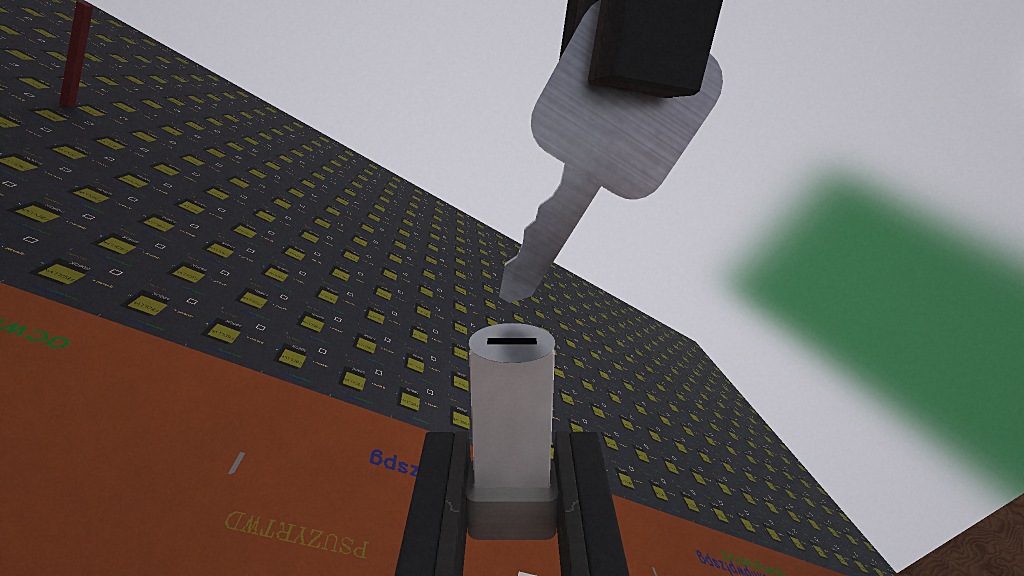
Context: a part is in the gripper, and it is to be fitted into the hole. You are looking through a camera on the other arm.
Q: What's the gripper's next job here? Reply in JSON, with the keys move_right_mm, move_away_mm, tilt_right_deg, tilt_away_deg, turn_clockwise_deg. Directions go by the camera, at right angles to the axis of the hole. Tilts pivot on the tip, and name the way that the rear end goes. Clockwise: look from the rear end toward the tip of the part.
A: {"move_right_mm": 1.2, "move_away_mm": -9.9, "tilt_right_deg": -30, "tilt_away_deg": 0, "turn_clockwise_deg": -2}
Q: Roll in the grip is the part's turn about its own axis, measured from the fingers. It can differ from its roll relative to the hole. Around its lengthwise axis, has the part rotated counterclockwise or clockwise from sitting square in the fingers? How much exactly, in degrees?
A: 15.8° clockwise
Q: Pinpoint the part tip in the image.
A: (504, 298)
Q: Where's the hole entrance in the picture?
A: (512, 341)
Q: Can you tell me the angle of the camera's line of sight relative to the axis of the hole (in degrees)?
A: 63.2
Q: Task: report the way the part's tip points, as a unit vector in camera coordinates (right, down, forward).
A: [-0.50, 0.82, 0.28]
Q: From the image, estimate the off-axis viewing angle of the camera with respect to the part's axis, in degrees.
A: 72.2
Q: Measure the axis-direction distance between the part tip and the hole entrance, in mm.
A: 3.4
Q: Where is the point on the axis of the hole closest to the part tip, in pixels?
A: (512, 321)
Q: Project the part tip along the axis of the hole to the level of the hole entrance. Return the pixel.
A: (504, 315)
